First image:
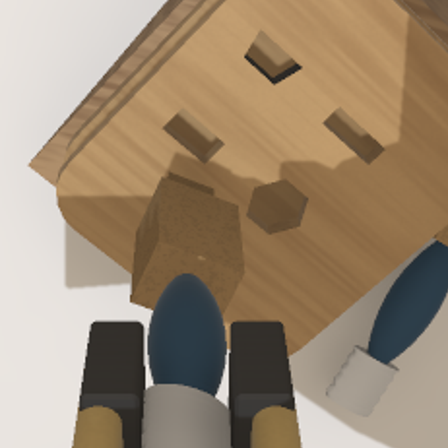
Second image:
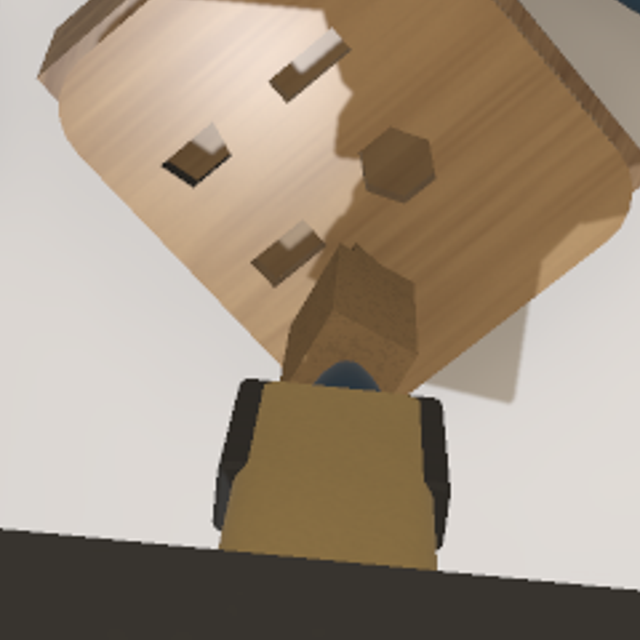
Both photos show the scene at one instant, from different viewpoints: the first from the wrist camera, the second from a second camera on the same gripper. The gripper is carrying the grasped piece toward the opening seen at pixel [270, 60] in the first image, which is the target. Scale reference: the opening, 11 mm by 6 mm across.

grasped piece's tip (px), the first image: (186, 189)
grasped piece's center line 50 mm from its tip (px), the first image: (187, 336)
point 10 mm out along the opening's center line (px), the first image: (274, 78)
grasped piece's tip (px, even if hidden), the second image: (354, 273)
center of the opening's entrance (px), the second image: (199, 158)
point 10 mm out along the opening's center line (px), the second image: (188, 177)
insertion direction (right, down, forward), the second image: [-0.02, -0.24, 0.97]
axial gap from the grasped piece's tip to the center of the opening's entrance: 2 mm
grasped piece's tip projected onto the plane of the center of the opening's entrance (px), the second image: (354, 269)
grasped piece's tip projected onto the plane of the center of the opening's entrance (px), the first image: (186, 186)
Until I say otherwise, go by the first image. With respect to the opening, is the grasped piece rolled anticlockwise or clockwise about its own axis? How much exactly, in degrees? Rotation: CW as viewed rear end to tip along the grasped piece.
anticlockwise, 20°
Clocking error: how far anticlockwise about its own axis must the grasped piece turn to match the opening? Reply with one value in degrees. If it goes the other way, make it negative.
-20
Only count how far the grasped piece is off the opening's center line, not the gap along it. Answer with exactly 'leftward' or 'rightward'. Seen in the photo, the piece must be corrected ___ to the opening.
rightward
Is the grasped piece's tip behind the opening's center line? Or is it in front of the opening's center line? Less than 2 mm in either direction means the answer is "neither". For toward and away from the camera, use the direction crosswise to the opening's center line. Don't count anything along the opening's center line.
behind
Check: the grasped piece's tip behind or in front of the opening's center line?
behind
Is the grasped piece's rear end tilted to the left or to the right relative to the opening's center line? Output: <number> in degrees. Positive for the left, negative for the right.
0
